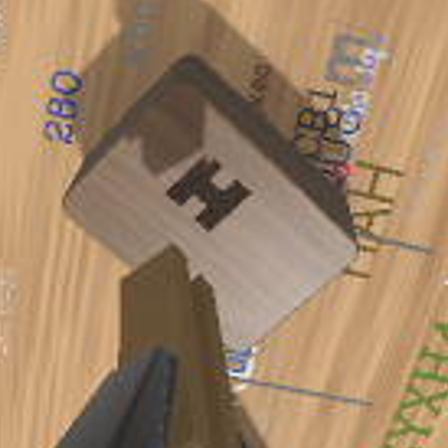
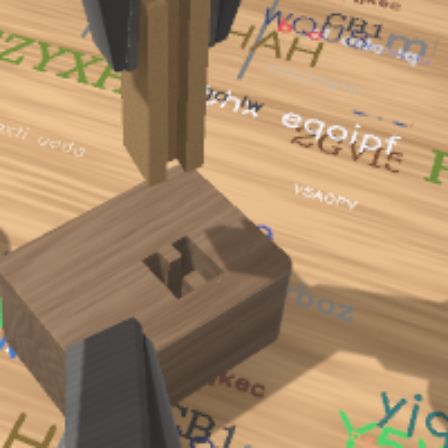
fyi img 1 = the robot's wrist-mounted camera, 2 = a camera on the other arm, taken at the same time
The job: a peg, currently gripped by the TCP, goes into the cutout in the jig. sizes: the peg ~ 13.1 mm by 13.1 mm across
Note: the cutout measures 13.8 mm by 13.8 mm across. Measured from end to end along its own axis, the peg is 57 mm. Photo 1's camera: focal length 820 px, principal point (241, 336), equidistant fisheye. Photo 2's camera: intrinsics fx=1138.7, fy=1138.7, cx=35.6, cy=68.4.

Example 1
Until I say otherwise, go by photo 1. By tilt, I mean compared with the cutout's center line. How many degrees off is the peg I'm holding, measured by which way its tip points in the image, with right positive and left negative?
-8°
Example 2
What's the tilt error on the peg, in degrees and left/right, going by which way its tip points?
8° left
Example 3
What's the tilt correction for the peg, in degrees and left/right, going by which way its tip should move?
8° right
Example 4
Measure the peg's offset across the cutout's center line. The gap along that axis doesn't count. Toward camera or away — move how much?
8.0 mm toward the camera.
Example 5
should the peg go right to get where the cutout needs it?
yes
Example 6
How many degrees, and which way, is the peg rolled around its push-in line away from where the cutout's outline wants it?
11° clockwise.
